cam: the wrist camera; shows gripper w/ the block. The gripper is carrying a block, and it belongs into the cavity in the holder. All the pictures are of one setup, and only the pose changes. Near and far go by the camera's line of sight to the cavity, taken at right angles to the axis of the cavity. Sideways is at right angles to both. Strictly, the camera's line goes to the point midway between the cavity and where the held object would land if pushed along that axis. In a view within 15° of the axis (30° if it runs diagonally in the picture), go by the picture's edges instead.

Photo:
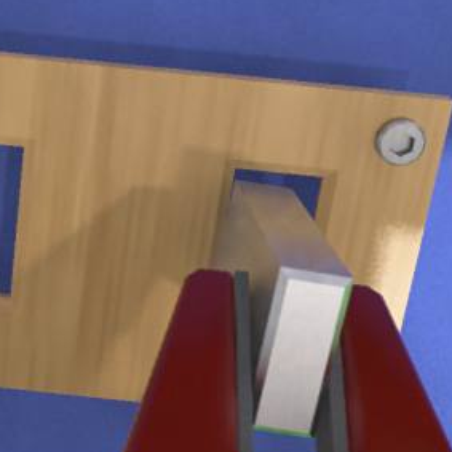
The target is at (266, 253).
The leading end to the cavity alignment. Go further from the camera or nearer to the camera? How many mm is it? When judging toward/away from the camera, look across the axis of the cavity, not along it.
Further, 2.0 mm

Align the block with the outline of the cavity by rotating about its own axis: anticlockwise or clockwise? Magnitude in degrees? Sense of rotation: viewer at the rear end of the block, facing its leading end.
Anticlockwise, 3.4 degrees

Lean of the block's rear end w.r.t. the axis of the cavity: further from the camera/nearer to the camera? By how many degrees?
Nearer, 4.8 degrees
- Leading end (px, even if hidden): (248, 247)
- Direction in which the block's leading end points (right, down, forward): [0.05, -0.28, 0.96]

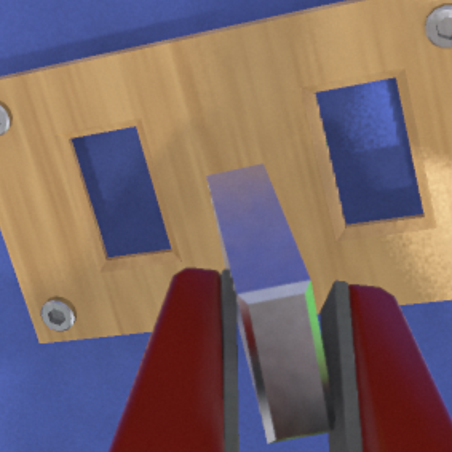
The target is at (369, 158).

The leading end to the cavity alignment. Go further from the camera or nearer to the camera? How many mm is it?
Nearer, 3.8 mm

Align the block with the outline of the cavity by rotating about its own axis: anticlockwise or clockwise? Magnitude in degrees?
Anticlockwise, 3.3 degrees

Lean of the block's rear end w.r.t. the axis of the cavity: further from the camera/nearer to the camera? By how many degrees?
Nearer, 7.3 degrees
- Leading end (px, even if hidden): (246, 229)
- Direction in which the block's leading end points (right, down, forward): [0.06, -0.37, 0.93]

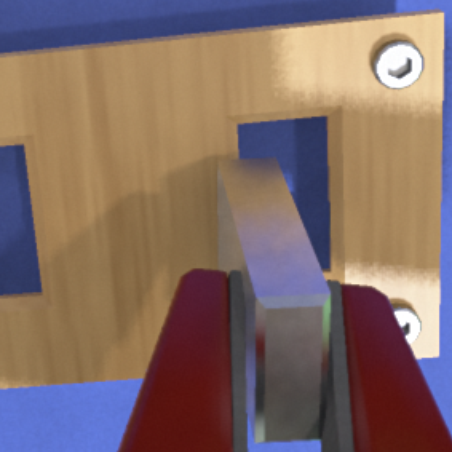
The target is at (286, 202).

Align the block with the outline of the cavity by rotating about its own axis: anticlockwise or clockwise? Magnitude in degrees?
Anticlockwise, 2.4 degrees

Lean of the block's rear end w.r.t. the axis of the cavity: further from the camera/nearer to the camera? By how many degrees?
Further, 3.9 degrees
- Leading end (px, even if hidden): (245, 219)
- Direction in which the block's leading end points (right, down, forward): [0.04, -0.43, 0.90]

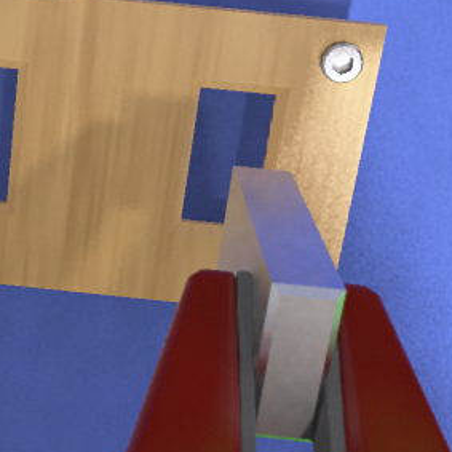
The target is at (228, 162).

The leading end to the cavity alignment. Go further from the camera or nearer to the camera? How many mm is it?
0.0 mm

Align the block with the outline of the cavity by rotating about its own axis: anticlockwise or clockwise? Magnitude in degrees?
0.0 degrees

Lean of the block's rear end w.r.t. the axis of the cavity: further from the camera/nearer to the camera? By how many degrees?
0.0 degrees
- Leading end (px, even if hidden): (250, 230)
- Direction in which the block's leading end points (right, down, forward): [0.06, -0.37, 0.93]

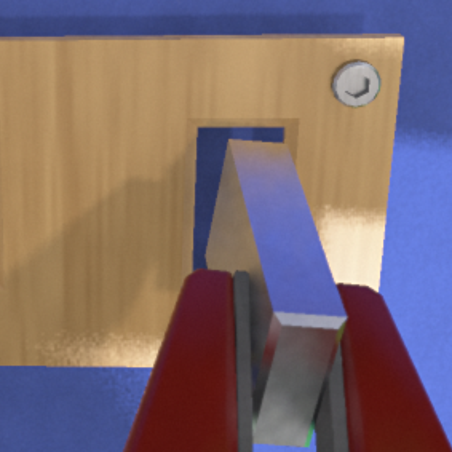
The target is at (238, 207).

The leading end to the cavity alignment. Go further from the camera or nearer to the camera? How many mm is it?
Further, 2.8 mm

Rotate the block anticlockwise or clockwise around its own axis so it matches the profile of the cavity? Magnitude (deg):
Anticlockwise, 6.2 degrees

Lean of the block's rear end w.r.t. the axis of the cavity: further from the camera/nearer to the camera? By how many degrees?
Further, 11.1 degrees
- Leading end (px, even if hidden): (243, 198)
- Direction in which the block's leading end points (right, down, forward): [0.02, -0.54, 0.84]

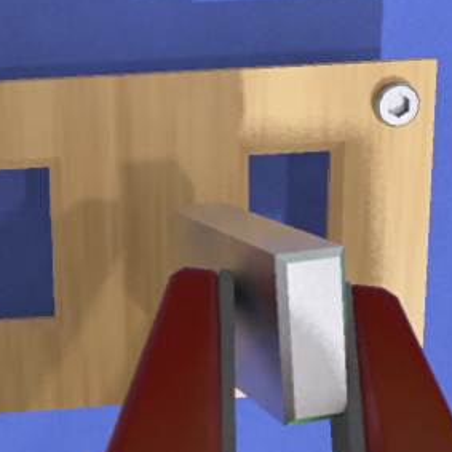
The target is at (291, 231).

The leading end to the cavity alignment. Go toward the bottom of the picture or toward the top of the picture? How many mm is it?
Up, 2.3 mm

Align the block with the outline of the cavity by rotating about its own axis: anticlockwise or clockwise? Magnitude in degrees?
Clockwise, 1.8 degrees

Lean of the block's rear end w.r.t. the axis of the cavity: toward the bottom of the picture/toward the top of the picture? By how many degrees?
Up, 6.8 degrees
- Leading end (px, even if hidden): (196, 270)
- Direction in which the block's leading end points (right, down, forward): [-0.19, -0.14, 0.97]

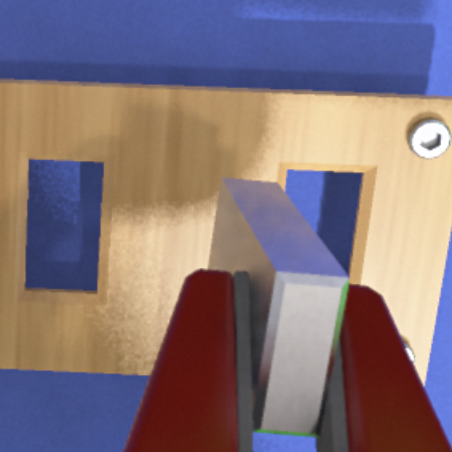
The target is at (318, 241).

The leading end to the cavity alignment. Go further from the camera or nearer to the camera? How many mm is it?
Further, 14.5 mm

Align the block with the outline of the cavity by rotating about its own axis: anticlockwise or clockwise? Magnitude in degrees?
Anticlockwise, 3.5 degrees

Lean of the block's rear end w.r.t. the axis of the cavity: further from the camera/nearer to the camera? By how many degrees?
Nearer, 2.1 degrees
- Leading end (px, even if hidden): (238, 243)
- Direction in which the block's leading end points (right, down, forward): [0.01, -0.30, 0.95]

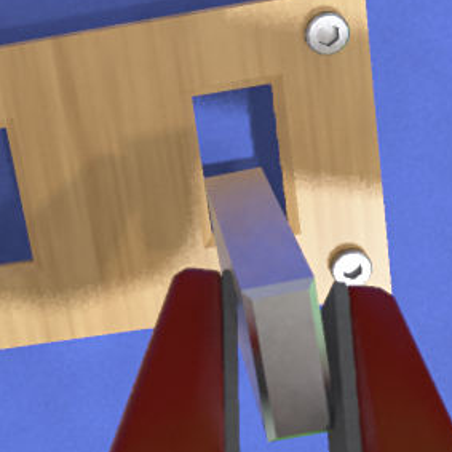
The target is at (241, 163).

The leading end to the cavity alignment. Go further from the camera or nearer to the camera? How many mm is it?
Nearer, 2.1 mm

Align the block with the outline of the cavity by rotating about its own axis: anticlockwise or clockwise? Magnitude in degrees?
Clockwise, 1.9 degrees
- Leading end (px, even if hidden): (242, 233)
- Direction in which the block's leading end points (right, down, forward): [0.04, -0.35, 0.94]
